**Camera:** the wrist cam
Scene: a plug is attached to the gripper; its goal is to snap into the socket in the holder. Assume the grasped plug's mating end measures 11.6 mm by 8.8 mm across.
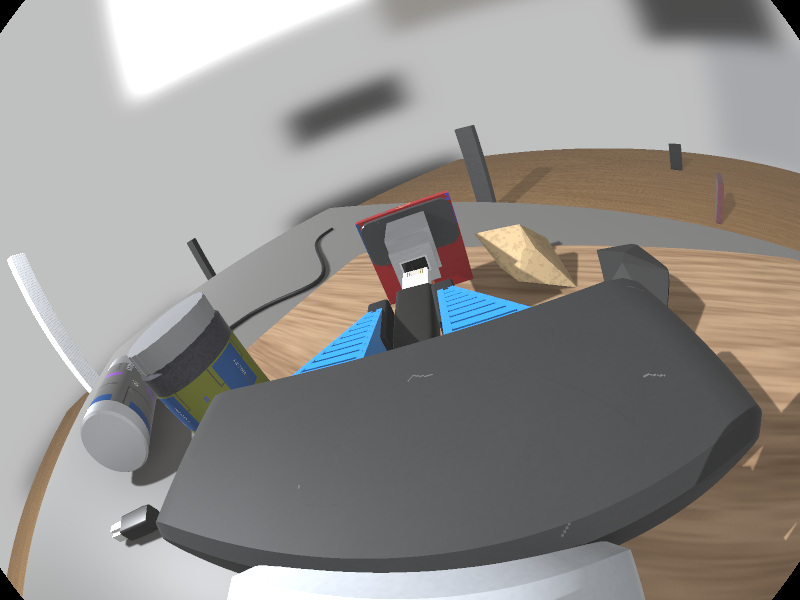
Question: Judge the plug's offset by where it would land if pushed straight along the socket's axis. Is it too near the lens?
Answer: No
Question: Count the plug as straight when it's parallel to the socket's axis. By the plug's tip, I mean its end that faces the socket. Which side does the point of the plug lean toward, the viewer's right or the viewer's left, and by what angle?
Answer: The viewer's right, 4.2°
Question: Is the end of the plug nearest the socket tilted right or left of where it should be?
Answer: right
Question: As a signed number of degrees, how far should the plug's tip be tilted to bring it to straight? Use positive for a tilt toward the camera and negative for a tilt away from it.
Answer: -9.4°
